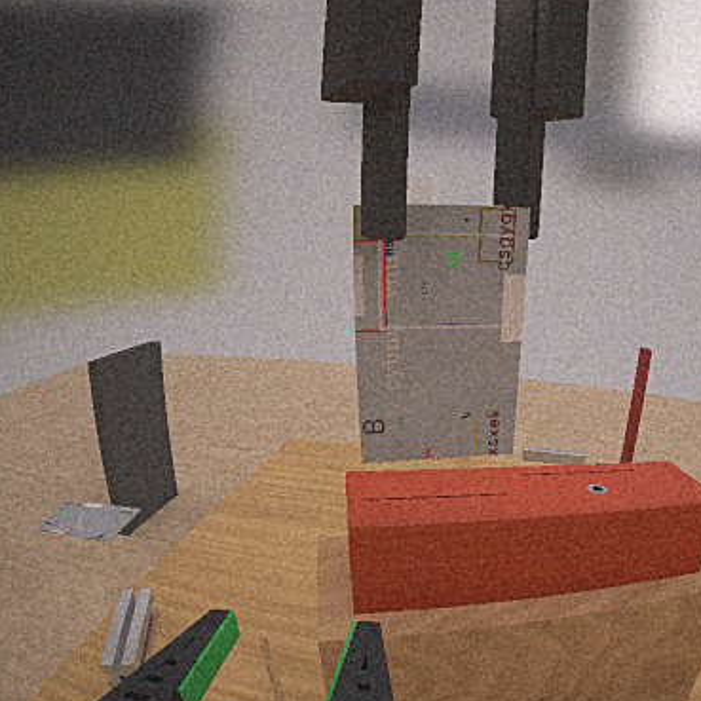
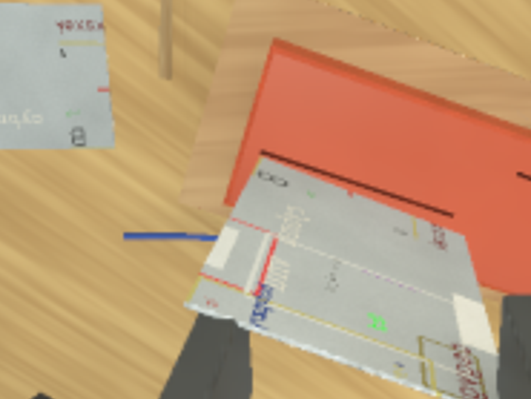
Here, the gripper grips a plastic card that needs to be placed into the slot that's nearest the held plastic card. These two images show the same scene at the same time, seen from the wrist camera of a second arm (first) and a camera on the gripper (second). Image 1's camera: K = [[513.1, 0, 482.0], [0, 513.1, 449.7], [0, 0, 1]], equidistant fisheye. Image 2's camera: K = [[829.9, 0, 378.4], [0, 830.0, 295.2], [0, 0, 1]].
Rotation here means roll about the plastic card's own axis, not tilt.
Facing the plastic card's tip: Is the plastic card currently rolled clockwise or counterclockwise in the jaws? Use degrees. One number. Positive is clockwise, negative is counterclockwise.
-22
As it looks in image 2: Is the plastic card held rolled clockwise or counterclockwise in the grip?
Clockwise
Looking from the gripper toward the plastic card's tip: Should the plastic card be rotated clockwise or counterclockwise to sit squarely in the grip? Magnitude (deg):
Counterclockwise, 22°
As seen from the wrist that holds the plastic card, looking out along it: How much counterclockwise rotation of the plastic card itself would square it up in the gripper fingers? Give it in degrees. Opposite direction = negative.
22
